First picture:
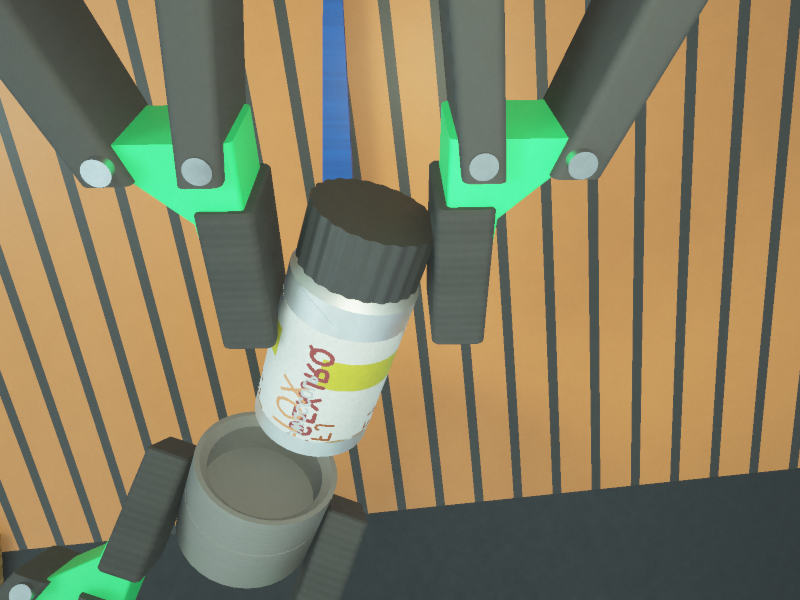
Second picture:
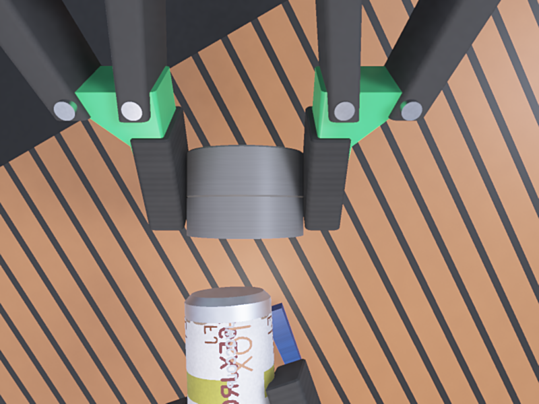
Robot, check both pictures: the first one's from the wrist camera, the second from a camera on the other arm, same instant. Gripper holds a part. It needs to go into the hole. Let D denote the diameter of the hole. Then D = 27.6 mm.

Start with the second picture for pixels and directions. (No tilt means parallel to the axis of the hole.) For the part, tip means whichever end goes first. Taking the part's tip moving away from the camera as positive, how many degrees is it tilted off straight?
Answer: 3°
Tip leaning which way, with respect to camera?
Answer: Away from the camera.
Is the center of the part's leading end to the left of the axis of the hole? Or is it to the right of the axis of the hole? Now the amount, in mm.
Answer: Left, 5.2 mm
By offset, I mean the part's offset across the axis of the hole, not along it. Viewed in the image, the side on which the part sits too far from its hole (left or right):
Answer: Left
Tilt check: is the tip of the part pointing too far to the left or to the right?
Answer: left
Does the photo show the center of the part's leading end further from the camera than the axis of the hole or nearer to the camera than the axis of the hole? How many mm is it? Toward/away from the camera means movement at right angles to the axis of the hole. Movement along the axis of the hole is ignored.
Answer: Further, 1.3 mm
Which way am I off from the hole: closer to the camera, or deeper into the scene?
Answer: Deeper into the scene.
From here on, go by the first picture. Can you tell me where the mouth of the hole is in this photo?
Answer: [268, 463]
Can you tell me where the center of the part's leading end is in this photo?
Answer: [310, 418]
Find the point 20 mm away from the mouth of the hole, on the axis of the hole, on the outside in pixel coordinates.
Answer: [290, 402]
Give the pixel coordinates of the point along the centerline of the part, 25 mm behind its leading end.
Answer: [337, 332]
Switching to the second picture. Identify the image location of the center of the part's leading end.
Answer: [227, 291]
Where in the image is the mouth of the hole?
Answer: [245, 234]
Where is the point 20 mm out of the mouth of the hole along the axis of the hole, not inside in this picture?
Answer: [245, 302]
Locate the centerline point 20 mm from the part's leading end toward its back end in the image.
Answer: [230, 360]
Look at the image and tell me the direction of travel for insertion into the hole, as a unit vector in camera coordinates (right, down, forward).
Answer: [0.00, -1.00, 0.01]
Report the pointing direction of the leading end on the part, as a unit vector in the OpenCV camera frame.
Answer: [-0.05, -1.00, 0.06]
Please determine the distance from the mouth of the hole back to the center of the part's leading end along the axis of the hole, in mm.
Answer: 16.9 mm
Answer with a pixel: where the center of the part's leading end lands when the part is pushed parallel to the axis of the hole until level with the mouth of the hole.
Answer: [227, 234]
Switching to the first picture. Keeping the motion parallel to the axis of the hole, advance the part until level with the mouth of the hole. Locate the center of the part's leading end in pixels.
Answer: [290, 468]
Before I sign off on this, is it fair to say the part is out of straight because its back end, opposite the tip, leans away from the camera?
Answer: No
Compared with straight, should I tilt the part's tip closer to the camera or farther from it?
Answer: Closer to the camera.
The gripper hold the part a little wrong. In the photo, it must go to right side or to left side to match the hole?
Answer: Left side
